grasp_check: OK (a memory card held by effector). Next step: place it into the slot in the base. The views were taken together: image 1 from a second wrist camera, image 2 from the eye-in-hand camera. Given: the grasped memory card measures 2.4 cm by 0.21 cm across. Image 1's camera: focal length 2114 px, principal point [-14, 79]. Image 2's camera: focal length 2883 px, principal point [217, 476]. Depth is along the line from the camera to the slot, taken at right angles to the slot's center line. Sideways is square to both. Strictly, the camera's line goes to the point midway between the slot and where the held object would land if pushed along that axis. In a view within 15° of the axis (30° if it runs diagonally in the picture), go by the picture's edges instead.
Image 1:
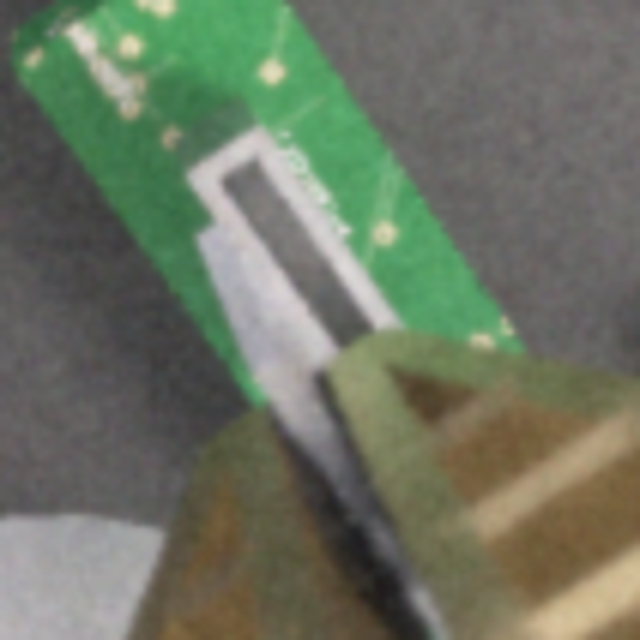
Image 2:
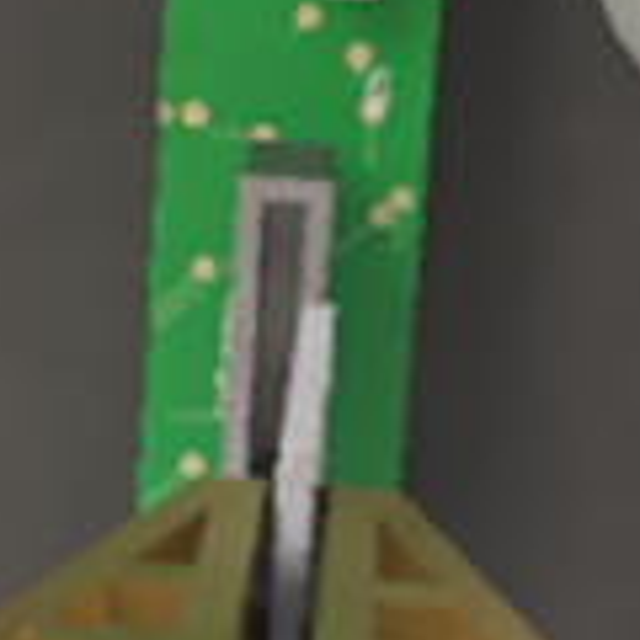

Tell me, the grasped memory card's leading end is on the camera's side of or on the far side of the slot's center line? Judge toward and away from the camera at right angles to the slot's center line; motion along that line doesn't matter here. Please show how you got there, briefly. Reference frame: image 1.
Image 1: leading end at [302, 359], slot at [324, 293]
Image 2: leading end at [307, 460], slot at [274, 356]
Let g be the gap along the axis, d the offset away from image 1's camera, and s the offset to the right in image 1
s ≈ -3.8 mm
In image 1 it looks 3.4 mm out along the axis: 0.31 g + 0.95 d + 0.03 s = 3.4
In image 2 it looks 7.1 mm out along the axis: 0.29 g - 0.96 d - 0.01 s = 7.1
Solving: g = 17.6 mm, d = -2.0 mm
=> Camera's side
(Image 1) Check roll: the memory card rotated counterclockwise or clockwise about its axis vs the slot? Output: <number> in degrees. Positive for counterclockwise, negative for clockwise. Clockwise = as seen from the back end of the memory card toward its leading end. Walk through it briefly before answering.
Across its leading end, its midline runs from [290, 367] to [314, 351]
Matched to the slot, that would run from [290, 367] to [314, 351]
So it's rolled about 0°
=> 0
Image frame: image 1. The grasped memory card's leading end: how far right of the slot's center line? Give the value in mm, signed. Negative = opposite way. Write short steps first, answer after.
Leading end at [302, 359], slot at [324, 293]
Gap along the axis ≈ 17.5 mm
Pushed straight in, it lands at [270, 293]
Its miss has a component of 48.1 px left
Scale that way ≈ 12.53 px/mm
Offset = 48.1 / 12.53 = 3.8 mm
=> -3.8
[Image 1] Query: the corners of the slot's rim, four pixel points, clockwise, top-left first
[219, 180], [254, 157], [427, 405], [393, 427]
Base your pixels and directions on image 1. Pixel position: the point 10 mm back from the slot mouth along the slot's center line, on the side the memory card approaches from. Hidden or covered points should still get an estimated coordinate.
[345, 329]
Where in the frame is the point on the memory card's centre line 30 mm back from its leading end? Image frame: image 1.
[378, 516]
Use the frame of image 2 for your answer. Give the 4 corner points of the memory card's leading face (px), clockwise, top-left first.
[304, 304], [333, 306], [310, 611], [282, 609]
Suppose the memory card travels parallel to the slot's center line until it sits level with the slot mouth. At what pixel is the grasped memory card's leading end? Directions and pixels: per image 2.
[316, 390]
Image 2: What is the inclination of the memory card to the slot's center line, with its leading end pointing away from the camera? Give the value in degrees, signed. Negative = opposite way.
0
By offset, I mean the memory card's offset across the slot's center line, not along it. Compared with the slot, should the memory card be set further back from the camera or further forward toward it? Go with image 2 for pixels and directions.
Further forward
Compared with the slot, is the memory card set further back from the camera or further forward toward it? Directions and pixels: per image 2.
Further back
